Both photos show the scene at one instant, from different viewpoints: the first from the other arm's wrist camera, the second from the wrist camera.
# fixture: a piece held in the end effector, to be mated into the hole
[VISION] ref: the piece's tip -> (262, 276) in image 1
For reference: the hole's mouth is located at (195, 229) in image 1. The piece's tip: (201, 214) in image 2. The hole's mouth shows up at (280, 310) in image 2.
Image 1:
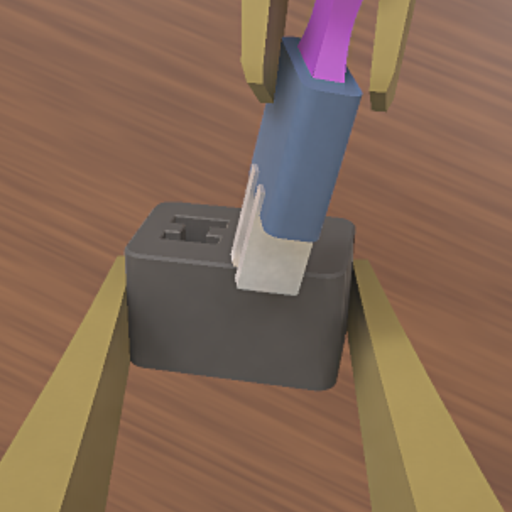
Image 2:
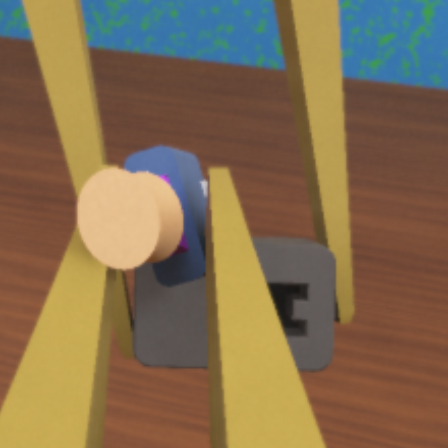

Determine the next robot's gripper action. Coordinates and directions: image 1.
Tilt the piece's back end 11.0 deg left and 3.8 deg farther from the camera, pivoting on its tip. Twist it 18.2 deg clockwise, as seen from its back end. Shift the piece 9 mm left and 17 mm farther from the camera. Then push it straight in.
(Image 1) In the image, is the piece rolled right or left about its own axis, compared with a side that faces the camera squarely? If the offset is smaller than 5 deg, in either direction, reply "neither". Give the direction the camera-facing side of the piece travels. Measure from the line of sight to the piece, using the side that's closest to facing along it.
Right
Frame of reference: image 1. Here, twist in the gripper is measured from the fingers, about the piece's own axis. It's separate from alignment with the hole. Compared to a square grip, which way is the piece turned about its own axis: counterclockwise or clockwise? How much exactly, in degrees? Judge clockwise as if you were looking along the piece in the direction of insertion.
Counterclockwise, 18.1 deg
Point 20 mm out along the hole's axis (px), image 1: (194, 93)
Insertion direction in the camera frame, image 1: [-0.01, 0.87, 0.49]
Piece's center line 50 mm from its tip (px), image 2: (124, 218)
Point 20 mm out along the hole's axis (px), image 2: (296, 328)
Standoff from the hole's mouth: 1 mm
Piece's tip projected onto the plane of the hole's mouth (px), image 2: (201, 214)
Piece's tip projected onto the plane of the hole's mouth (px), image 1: (262, 284)
